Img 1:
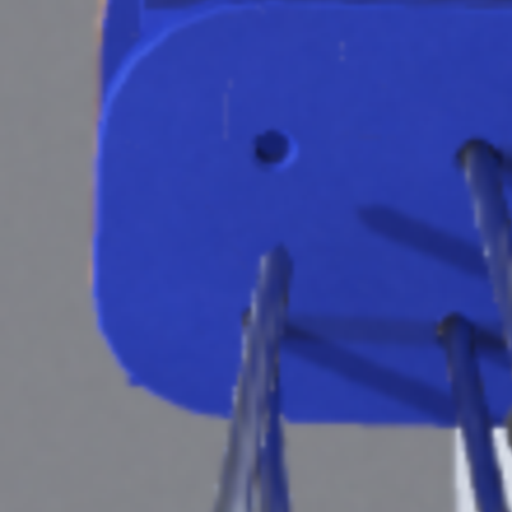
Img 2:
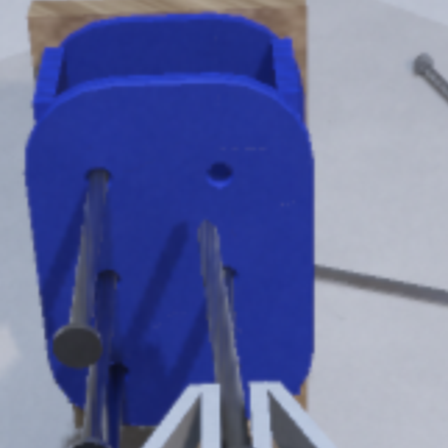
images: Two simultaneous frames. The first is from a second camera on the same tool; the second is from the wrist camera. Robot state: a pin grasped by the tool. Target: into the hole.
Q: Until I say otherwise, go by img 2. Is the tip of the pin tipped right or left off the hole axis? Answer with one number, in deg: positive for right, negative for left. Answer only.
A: -3
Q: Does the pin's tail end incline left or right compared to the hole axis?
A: Right
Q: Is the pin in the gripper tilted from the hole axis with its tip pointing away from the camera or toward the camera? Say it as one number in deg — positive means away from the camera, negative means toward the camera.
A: +8
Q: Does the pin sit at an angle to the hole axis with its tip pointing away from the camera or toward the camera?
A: Away
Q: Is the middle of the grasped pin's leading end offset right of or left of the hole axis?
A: Left
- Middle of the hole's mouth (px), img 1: (273, 150)
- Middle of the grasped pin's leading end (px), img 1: (280, 244)
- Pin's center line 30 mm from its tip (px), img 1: (245, 438)
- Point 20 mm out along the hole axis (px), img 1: (284, 273)
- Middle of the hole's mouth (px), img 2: (219, 174)
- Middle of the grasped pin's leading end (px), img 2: (205, 219)
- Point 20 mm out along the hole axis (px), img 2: (222, 250)
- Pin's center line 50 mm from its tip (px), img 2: (233, 415)
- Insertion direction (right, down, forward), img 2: [-0.01, -0.53, 0.85]
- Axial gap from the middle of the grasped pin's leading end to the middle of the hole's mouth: 11.9 mm
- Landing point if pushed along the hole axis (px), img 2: (204, 176)
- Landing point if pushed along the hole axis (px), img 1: (273, 173)
